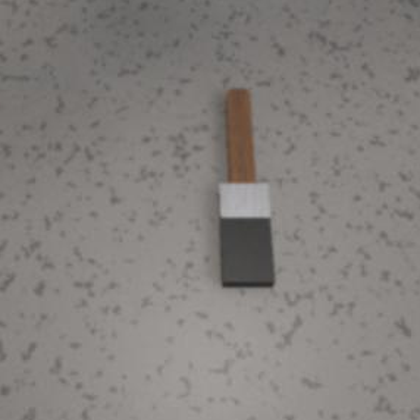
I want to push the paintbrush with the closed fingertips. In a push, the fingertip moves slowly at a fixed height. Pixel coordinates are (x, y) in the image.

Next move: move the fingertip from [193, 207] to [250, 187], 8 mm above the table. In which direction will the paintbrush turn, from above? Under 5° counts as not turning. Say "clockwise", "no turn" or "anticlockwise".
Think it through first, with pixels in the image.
In the image, it goes mostly right.
The center of mass is at [243, 191].
The push's line passes through the center of mass.
Pushing right, through the center of mass, slides it with almost no turn.
Answer: no turn
